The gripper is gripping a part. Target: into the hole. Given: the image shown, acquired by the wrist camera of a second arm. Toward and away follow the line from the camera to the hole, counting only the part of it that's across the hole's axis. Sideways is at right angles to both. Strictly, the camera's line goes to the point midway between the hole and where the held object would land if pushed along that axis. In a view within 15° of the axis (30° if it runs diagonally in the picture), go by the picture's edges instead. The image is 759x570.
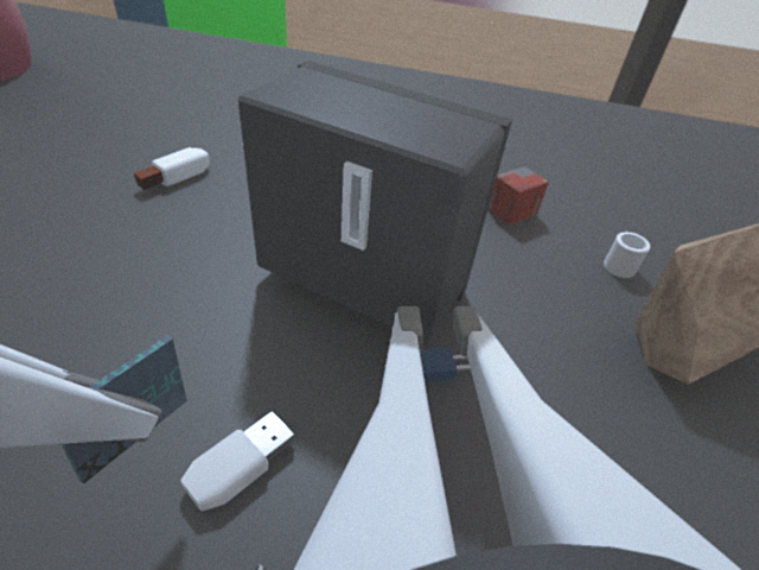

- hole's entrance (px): (354, 209)
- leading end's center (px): (178, 369)
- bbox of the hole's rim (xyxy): [348, 174, 360, 241]
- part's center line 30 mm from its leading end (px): (74, 445)
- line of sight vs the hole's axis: 44°
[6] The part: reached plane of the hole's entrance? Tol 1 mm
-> no
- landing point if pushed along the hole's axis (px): (326, 234)
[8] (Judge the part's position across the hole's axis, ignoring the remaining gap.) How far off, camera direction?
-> 19 mm too far from the camera.
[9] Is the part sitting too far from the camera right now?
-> Yes
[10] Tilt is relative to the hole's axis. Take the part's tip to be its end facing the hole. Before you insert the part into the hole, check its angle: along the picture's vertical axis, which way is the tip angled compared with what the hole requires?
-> Down
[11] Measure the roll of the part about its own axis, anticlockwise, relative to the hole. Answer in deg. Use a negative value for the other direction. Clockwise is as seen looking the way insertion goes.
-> 4
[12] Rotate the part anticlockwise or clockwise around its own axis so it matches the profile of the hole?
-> clockwise
